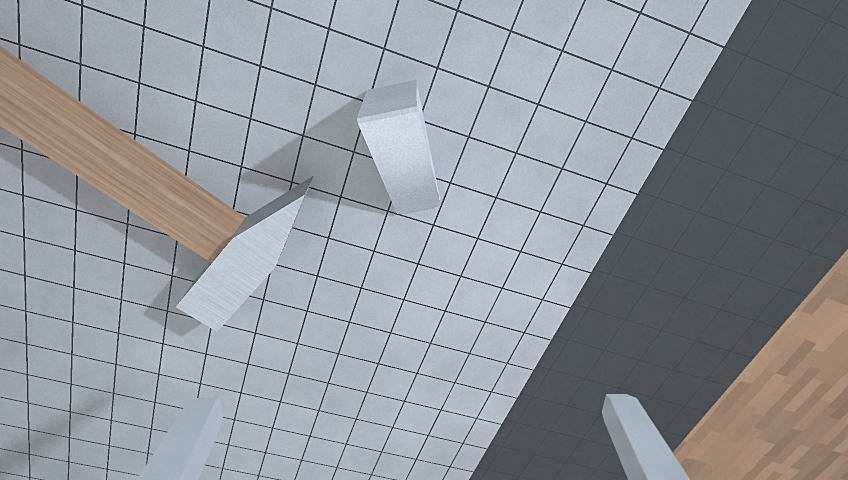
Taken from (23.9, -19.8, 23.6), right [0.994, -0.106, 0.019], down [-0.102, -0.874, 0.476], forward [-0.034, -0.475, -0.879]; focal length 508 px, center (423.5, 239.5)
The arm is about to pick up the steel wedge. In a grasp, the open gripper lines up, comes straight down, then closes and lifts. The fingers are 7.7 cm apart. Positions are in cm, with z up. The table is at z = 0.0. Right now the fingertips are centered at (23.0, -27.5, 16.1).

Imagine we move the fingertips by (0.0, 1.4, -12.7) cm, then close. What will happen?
It's held firmly, and lifts cleanly.
